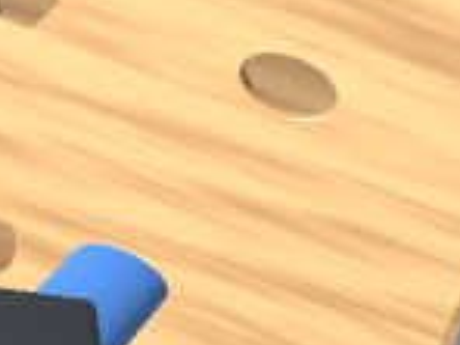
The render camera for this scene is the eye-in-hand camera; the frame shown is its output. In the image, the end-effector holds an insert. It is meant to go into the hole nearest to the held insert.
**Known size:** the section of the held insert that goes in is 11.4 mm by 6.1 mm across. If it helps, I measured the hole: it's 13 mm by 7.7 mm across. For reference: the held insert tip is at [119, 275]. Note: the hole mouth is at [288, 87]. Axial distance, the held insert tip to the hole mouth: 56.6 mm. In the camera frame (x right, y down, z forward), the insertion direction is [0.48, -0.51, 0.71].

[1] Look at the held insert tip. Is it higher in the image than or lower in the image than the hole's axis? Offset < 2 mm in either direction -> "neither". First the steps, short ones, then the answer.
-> Tip at [119, 275], hole at [288, 87]
Gap along the axis ≈ 56.6 mm
Pushed straight in, it lands at [289, 82]
Its miss has a component of 4.5 px up in the image
Scale that way ≈ 7.33 px/mm
Offset = 4.5 / 7.33 = 0.6 mm
Final answer: neither
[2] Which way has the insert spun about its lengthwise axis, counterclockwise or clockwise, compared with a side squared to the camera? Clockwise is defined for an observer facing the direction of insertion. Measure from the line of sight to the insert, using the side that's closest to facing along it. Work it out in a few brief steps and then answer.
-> Across its tip, its midline runs from [72, 255] to [166, 295]
Square to the camera, that would run from [79, 240] to [158, 310]
So it's rolled about 22° counterclockwise
Final answer: counterclockwise
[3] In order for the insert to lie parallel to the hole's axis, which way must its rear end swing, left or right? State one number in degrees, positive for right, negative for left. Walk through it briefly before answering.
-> Tip at [119, 275]
10 mm back along its center line: [81, 317]
If it were straight, that would be at [81, 317]
The difference has a component of 0.3 px left
At about 9.26 px/mm, that's 0.3 / 9.26 = 0.0 mm
Its rear end leans asin(0.0 / 10) = 0° that way
Final answer: 0
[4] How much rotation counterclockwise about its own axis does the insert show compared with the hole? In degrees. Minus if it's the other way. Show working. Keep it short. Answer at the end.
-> Across its tip, its midline runs from [72, 255] to [166, 295]
Matched to the hole, that would run from [72, 255] to [166, 295]
So it's rolled about 0°
Final answer: 0
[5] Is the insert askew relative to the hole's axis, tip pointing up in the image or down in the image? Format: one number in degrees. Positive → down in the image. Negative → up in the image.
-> 0
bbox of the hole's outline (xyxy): [240, 55, 336, 119]
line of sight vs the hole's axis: 28°
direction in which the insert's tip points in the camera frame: [0.49, -0.51, 0.71]
